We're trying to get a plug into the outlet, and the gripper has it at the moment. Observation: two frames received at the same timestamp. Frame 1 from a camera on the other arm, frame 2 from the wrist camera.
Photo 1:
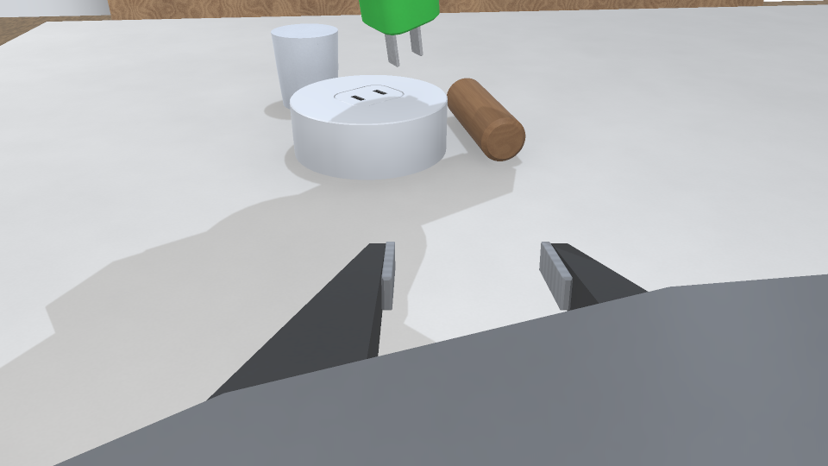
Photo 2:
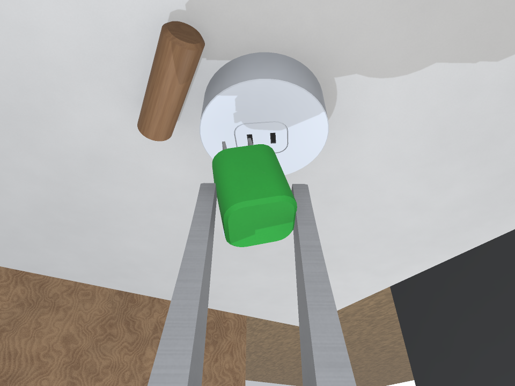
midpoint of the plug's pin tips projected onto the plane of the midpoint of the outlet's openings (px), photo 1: (406, 95)
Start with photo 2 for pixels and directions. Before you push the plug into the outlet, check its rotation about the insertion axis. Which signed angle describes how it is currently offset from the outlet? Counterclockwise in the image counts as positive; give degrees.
-6°
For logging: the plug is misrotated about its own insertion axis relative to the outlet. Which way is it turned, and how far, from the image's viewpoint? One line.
clockwise 6 degrees
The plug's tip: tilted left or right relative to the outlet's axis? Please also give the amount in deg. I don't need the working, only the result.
13° left
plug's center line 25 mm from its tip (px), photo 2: (246, 177)
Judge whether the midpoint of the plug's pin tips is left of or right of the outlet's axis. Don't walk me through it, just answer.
left
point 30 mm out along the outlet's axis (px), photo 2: (262, 180)
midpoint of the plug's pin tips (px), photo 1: (406, 59)
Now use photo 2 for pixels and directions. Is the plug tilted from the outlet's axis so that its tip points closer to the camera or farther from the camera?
farther
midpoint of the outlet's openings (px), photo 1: (369, 95)
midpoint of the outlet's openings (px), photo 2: (261, 138)
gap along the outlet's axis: 16 mm
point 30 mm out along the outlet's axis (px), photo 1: (366, 26)
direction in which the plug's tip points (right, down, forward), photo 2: [-0.22, -0.68, 0.70]
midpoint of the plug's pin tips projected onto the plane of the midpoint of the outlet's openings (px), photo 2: (237, 123)
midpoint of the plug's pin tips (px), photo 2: (236, 144)
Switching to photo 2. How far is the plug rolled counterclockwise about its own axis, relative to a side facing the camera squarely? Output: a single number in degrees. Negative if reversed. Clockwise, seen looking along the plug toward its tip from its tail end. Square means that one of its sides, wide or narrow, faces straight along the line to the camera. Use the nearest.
-12
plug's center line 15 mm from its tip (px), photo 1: (402, 26)
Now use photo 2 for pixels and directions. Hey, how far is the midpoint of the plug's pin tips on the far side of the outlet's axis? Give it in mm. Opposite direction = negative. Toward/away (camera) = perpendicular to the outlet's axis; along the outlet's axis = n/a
-11
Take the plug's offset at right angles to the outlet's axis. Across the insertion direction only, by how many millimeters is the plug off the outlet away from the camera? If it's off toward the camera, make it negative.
-11 mm
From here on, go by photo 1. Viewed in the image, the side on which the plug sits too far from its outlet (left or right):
Right
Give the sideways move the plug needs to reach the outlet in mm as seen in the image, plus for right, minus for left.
-17 mm
